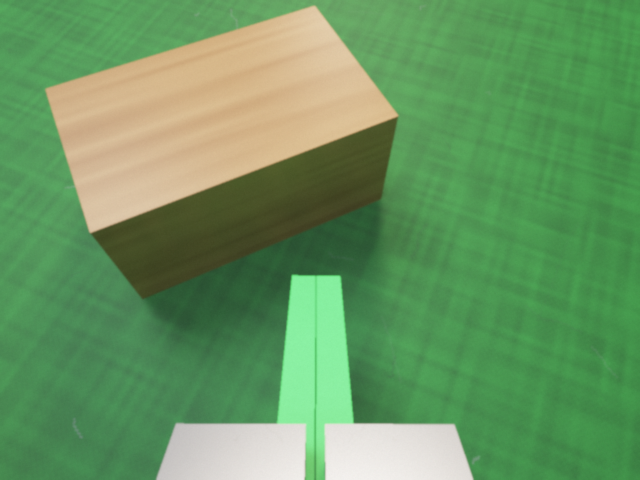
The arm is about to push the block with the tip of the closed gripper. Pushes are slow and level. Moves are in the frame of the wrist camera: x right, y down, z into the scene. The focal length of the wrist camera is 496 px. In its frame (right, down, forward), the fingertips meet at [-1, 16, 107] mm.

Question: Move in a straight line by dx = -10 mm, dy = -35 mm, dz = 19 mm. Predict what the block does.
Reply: It slides, and turns counterclockwise by about 15° (seen from above).

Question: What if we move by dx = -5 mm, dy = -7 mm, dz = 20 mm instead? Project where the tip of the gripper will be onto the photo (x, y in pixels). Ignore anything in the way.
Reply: [297, 276]

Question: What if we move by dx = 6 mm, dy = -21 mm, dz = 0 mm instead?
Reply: [343, 216]

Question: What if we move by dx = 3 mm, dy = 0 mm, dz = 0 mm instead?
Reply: [330, 315]
